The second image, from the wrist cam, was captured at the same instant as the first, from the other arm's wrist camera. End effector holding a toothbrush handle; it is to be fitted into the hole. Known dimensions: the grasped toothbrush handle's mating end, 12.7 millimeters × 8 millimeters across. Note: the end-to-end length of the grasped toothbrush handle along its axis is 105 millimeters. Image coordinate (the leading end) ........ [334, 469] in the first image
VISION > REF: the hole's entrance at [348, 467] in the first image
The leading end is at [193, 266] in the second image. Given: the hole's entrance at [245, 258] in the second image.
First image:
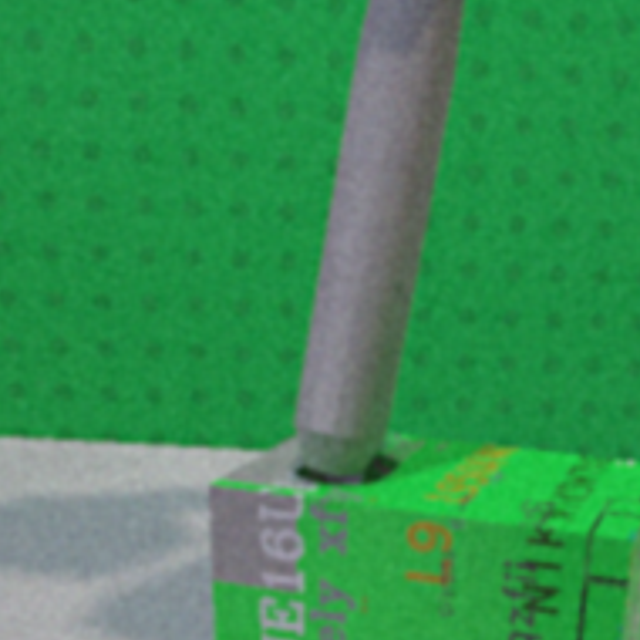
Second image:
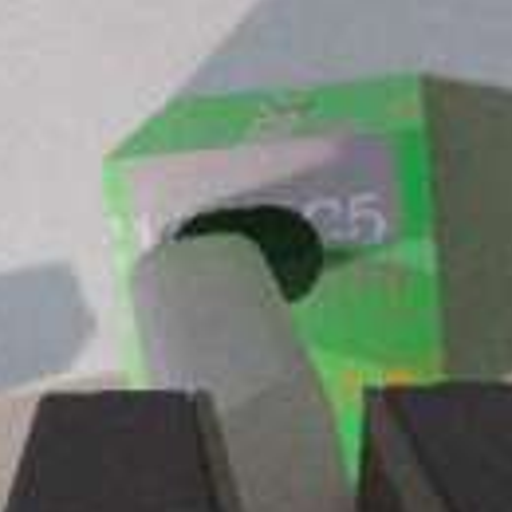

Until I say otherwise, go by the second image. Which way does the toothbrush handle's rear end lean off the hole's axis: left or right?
Right
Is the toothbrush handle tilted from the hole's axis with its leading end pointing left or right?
Left
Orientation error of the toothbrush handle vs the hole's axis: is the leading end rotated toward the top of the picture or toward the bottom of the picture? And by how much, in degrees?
5° up
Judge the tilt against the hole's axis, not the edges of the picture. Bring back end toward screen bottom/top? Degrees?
Toward screen top, 5°
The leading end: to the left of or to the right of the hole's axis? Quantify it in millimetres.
4.6 mm left
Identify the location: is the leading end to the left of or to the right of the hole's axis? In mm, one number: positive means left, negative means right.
4.6
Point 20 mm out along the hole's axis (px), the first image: [351, 273]
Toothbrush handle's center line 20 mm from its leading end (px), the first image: [369, 271]
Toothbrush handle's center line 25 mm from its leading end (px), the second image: [224, 359]
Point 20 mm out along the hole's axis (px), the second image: [223, 310]
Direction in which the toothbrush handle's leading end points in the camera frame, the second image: [-0.01, -0.35, 0.94]
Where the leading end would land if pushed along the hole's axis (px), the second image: [195, 263]
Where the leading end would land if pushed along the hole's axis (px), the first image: [334, 478]
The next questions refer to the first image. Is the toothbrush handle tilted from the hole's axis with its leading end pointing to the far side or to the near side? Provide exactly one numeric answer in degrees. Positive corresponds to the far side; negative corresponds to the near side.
-9
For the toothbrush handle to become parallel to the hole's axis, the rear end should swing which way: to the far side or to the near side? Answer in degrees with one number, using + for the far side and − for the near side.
-9
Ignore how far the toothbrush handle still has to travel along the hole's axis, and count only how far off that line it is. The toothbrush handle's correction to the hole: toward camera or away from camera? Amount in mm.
Away from camera, 4.4 mm.
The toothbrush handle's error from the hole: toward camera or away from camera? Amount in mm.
Toward camera, 4.4 mm.
